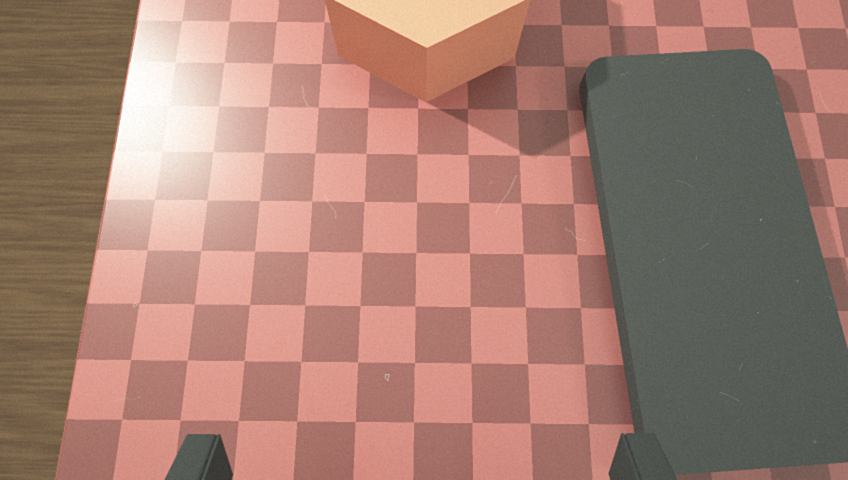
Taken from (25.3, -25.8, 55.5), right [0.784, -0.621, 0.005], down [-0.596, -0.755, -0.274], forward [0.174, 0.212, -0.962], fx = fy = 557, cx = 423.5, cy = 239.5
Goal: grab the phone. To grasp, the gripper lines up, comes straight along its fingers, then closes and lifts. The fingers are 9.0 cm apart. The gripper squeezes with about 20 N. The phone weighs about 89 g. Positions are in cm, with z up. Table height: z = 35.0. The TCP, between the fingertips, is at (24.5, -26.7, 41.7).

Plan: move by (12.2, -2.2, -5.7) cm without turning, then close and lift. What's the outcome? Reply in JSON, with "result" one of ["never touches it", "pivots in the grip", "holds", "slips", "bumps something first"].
{"result": "holds"}

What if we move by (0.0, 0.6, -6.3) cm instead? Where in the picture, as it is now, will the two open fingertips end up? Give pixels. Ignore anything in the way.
(278, 421) and (540, 420)

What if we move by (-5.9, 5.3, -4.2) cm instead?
(15, 424) and (308, 423)

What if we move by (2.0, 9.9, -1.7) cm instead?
(124, 135) and (419, 135)

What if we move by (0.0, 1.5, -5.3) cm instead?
(255, 400) and (528, 399)
